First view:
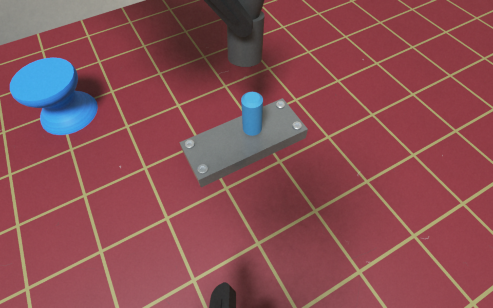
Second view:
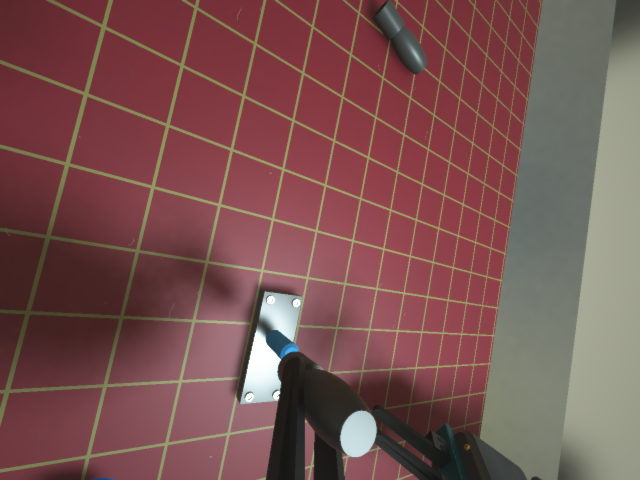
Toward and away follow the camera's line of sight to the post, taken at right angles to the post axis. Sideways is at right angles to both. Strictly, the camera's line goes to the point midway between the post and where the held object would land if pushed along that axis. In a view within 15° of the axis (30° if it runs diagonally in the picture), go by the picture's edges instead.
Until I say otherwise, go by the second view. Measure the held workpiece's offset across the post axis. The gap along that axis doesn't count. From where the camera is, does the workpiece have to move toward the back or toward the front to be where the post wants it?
back

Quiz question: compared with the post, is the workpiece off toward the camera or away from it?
Toward it

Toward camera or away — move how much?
8.2 mm away from the camera.

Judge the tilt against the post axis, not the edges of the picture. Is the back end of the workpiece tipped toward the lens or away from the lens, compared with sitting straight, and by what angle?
Toward the lens, 11°

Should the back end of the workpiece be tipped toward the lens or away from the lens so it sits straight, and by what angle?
Away from the lens, 11°

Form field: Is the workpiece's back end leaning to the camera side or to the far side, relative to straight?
The back end leans 11° to the camera side.
